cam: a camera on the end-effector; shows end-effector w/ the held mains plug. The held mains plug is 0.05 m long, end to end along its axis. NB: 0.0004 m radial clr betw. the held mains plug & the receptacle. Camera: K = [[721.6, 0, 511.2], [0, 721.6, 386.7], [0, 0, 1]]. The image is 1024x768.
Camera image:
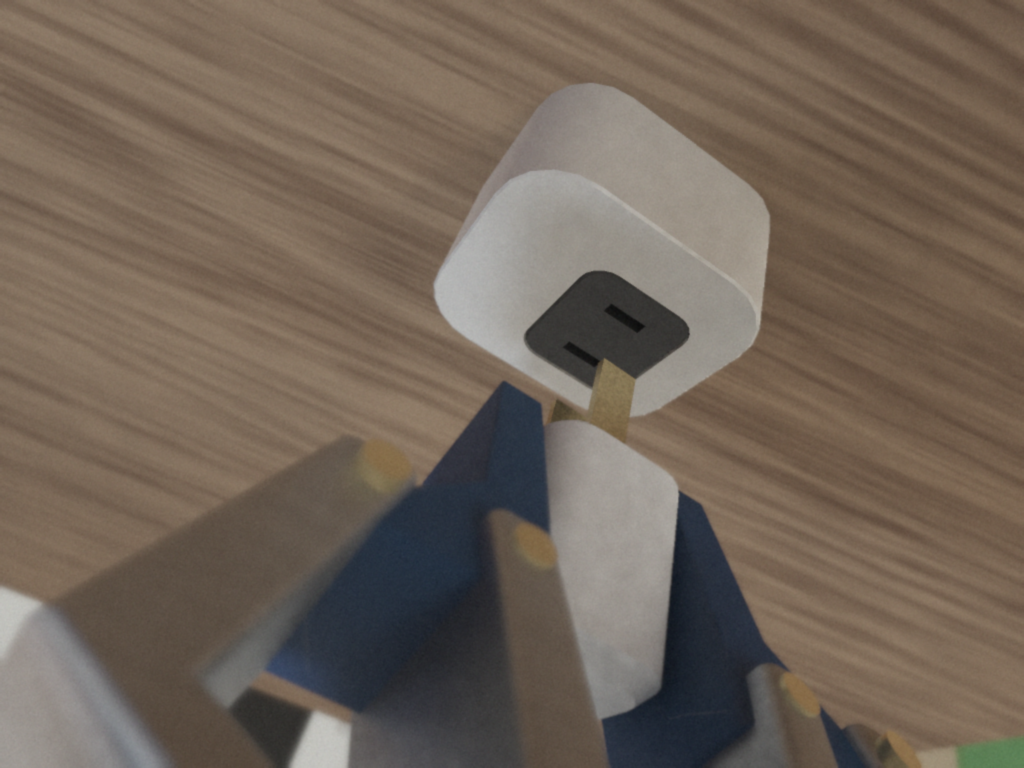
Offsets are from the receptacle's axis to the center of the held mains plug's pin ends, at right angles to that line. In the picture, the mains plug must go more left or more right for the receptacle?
More left
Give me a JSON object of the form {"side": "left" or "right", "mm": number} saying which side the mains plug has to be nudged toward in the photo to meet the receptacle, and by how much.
{"side": "left", "mm": 0.8}
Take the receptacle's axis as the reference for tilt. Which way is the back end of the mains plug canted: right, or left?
It's canted right.
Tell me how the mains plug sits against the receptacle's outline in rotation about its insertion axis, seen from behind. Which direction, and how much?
Clockwise, 1.9 degrees
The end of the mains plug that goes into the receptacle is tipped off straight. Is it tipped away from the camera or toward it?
away
